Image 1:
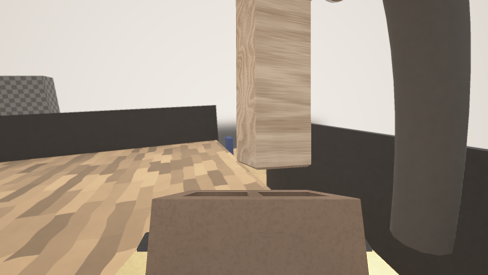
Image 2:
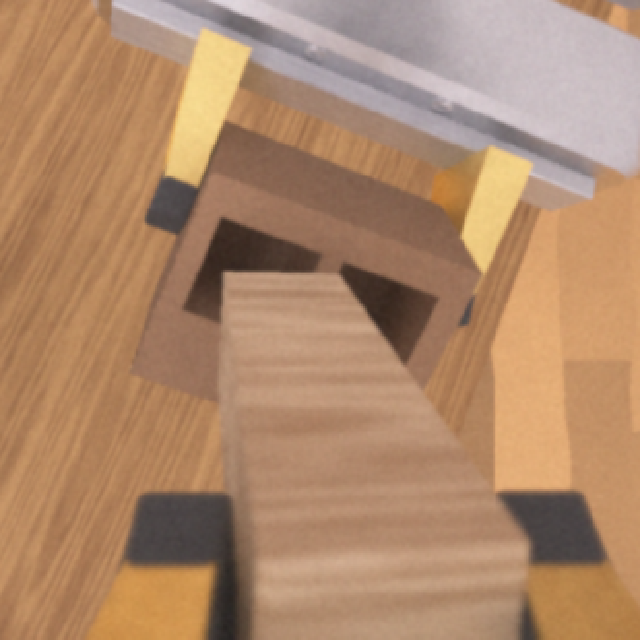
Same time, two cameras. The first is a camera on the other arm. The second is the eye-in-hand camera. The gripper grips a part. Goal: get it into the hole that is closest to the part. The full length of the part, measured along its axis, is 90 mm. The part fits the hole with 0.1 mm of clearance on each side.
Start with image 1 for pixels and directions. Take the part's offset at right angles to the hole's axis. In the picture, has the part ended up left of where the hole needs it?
Yes
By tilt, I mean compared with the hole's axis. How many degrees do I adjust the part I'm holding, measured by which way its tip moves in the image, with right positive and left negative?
2°
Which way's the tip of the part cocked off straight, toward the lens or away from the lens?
Away
